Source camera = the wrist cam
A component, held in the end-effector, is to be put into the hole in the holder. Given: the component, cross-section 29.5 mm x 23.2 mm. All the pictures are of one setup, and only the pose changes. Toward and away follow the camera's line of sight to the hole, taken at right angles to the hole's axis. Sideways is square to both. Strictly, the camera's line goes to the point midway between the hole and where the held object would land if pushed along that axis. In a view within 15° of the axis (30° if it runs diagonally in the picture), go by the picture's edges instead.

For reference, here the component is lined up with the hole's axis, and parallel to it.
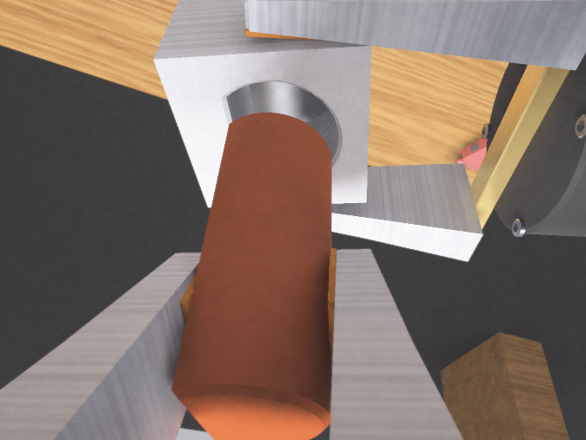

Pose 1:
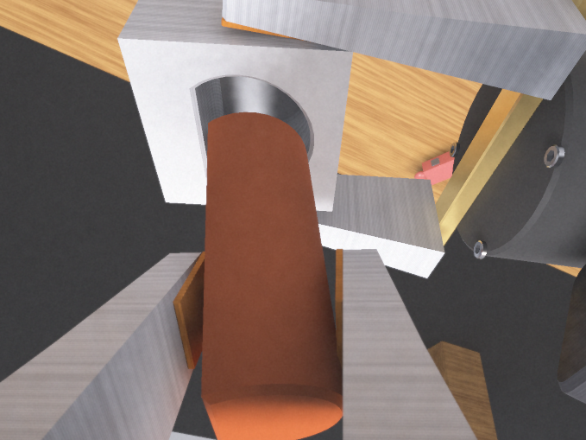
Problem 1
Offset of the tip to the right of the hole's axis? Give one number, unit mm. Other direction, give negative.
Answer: 1.9
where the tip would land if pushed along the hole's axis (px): [249, 152]
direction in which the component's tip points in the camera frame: [-0.10, -0.81, 0.58]

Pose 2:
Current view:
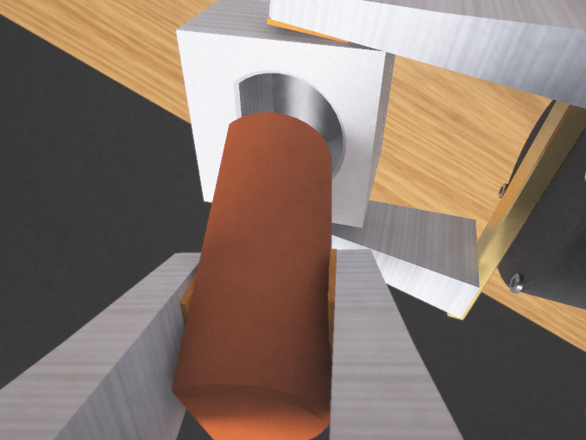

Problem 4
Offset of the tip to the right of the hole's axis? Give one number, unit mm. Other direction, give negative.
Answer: 1.3
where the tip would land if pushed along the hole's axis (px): [279, 147]
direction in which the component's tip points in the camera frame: [0.04, -0.80, 0.59]

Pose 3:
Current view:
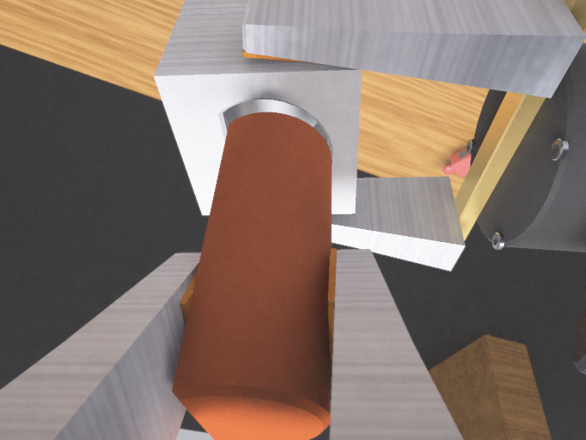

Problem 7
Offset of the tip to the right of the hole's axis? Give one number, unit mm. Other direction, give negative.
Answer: 1.3
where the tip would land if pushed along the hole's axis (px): [275, 137]
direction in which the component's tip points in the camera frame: [0.04, -0.81, 0.59]

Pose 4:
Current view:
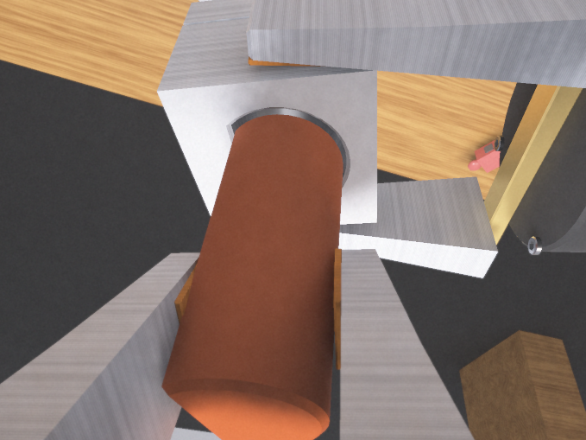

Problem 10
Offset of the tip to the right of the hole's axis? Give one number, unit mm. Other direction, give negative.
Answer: 0.6
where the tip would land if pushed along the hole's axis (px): [284, 159]
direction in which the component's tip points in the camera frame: [0.09, -0.79, 0.61]

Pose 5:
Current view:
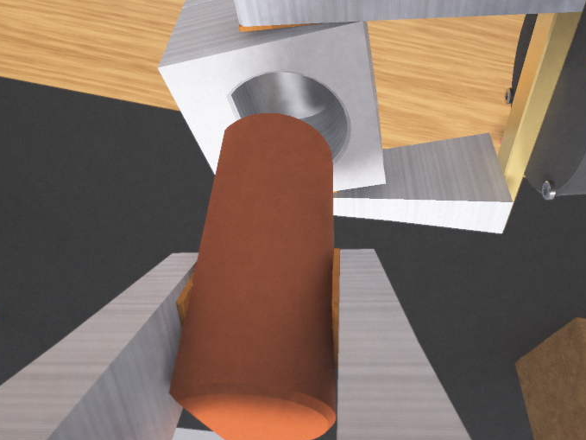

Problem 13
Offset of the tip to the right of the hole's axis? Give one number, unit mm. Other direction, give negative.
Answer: -1.9
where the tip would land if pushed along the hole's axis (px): [276, 133]
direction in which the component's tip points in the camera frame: [0.03, -0.80, 0.60]
